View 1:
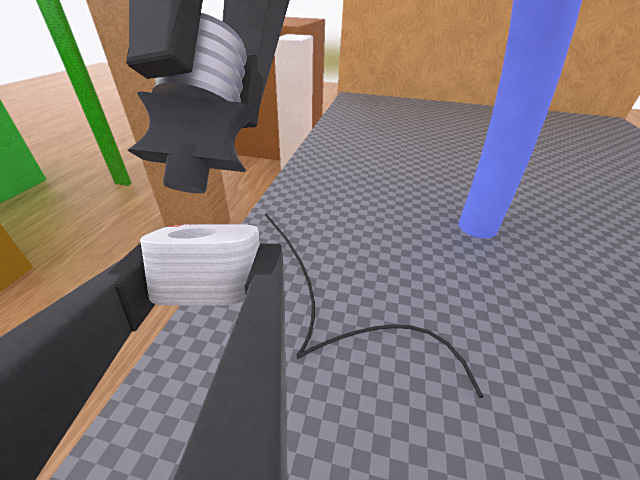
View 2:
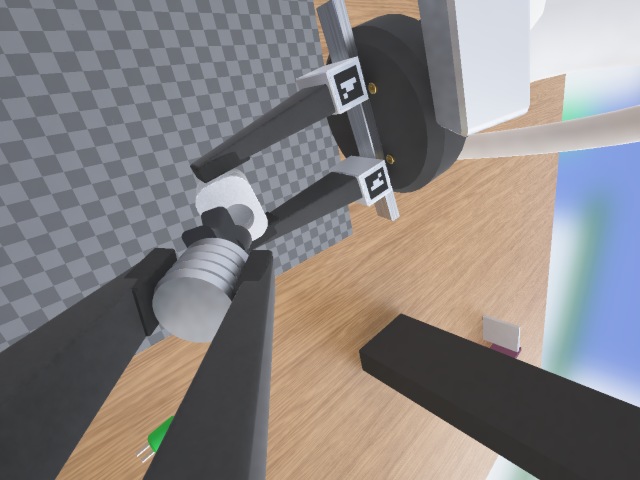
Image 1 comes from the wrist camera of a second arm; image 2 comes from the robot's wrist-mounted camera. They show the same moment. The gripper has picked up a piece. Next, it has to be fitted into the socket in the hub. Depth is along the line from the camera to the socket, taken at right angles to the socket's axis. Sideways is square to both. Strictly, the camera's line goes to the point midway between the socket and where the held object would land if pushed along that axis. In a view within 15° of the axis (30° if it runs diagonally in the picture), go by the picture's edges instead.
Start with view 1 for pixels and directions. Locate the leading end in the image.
(184, 188)
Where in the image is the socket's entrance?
(192, 232)
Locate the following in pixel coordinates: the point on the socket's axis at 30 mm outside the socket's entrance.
(180, 111)
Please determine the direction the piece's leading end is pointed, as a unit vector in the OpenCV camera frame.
[-0.11, 0.99, -0.08]
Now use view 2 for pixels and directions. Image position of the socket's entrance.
(238, 218)
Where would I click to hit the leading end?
(237, 237)
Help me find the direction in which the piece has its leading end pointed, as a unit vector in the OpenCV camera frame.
[0.02, -0.44, 0.90]
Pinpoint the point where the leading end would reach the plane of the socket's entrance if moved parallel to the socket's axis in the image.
(234, 226)
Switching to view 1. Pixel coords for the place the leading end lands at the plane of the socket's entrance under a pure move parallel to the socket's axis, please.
(189, 230)
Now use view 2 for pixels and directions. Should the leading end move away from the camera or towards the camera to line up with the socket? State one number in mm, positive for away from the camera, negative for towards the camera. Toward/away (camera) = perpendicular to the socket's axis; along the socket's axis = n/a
-2.6
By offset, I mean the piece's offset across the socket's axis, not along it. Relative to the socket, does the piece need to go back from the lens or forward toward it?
Forward toward the lens, 2.6 mm.
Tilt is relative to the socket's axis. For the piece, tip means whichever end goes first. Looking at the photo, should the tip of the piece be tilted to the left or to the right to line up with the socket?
To the left.
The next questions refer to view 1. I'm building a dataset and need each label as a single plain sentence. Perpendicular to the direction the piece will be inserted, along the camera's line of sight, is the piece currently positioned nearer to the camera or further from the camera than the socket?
It is positioned further from the camera.
